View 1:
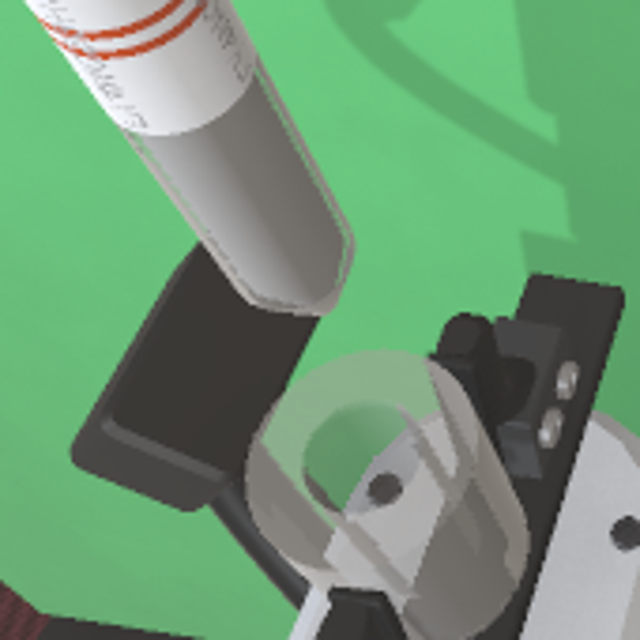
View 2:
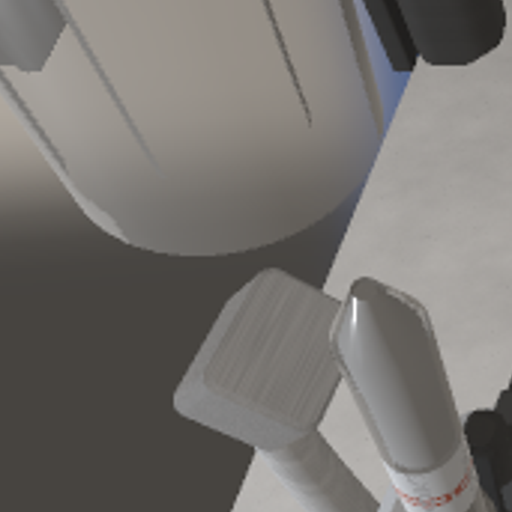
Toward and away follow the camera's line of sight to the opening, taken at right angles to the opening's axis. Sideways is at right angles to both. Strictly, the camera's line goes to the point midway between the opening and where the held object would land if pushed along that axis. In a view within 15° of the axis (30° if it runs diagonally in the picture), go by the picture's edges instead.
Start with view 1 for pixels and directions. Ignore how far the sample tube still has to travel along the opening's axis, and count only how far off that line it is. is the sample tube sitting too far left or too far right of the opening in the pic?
too far right
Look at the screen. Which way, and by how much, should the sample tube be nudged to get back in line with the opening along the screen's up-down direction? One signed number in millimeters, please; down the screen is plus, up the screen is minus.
+6.1 mm
